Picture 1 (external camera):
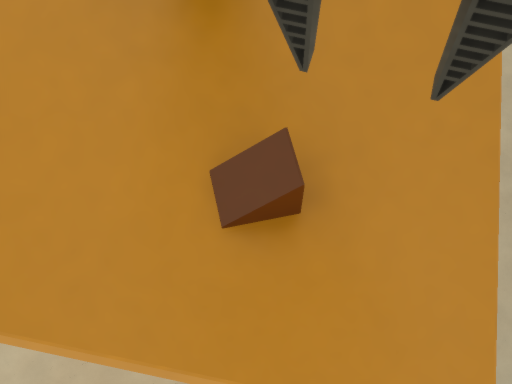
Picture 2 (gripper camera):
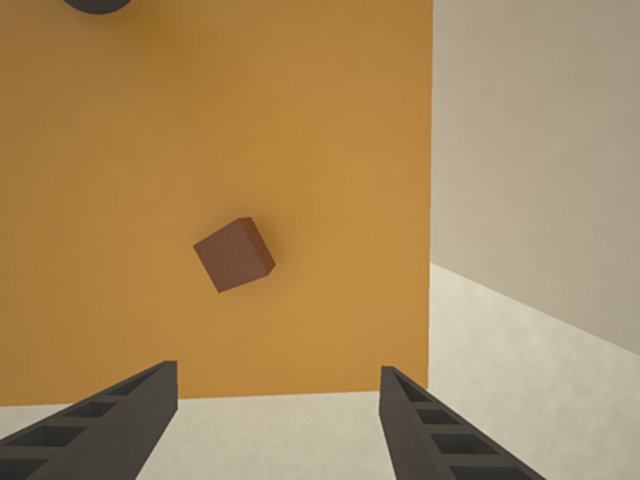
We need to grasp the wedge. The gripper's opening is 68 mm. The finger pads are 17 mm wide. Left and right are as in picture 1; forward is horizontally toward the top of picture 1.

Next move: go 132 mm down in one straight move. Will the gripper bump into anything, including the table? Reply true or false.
false
